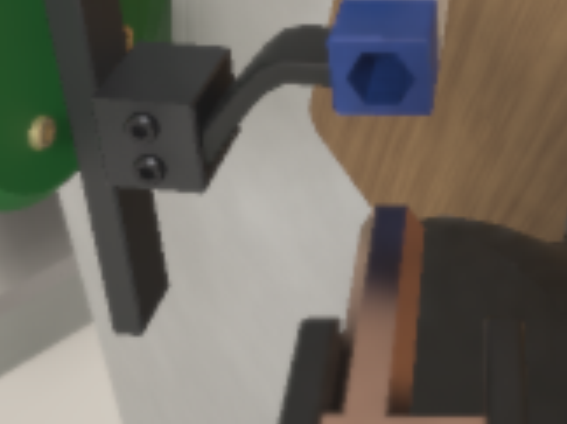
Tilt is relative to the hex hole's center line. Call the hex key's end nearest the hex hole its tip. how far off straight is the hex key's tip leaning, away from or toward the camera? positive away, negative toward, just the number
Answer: +2°

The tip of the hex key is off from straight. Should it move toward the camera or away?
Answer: toward

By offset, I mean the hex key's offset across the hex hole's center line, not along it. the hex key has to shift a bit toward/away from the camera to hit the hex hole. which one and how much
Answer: toward, 19.5 mm

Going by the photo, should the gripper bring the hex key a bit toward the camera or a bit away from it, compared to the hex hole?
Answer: A bit toward the camera, 19.5 mm.

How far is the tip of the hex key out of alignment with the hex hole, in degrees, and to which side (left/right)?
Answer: 2 degrees, left

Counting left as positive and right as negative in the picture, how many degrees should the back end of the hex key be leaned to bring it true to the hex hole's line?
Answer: 2°

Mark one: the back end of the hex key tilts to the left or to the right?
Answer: right

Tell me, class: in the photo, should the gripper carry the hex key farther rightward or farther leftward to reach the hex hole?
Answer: It should carry it farther leftward.

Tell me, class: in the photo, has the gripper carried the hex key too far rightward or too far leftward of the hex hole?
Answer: It has carried it too far rightward.
